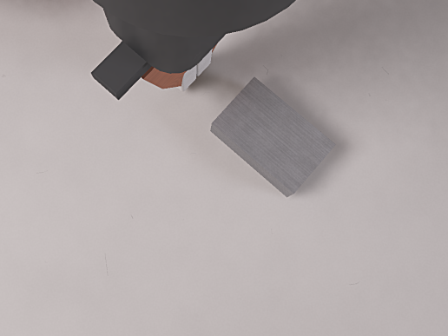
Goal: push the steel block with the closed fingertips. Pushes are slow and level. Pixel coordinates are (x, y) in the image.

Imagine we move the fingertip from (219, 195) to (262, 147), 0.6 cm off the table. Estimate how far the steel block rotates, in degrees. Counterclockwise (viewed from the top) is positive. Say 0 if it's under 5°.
0
